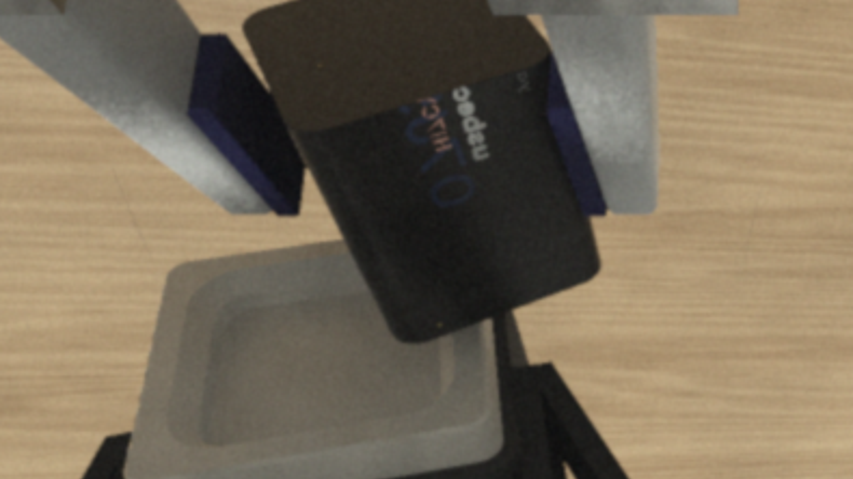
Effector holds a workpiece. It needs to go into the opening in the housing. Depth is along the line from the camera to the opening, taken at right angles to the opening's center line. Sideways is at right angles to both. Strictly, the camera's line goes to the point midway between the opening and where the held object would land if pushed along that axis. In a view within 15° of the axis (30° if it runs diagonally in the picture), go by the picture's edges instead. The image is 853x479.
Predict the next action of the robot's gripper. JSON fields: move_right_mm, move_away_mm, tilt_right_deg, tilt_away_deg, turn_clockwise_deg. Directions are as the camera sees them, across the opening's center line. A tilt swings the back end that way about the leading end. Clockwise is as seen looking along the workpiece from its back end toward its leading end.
{"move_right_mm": -18.8, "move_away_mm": -2.8, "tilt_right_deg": 2, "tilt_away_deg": 1, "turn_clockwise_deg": 15}

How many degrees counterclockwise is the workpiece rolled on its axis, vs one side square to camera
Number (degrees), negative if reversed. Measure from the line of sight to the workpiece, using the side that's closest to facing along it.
+6.1

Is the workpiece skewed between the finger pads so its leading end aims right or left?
Right

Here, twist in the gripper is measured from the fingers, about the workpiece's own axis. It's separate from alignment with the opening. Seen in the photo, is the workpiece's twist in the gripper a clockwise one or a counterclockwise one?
It's a counterclockwise twist.

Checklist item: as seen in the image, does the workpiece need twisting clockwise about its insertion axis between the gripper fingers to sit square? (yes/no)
Yes

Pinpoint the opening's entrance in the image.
(316,337)

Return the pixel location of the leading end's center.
(472,250)

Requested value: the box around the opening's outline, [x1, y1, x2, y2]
[183, 251, 436, 438]

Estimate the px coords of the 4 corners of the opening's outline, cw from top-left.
(209,284), (430,251), (436,395), (183,438)

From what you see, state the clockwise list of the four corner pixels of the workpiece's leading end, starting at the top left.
(341,228), (534,163), (611,274), (399,353)

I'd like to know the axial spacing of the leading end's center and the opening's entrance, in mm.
3

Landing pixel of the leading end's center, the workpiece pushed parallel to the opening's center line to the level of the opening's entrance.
(479,270)

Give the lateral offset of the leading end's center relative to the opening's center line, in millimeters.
19
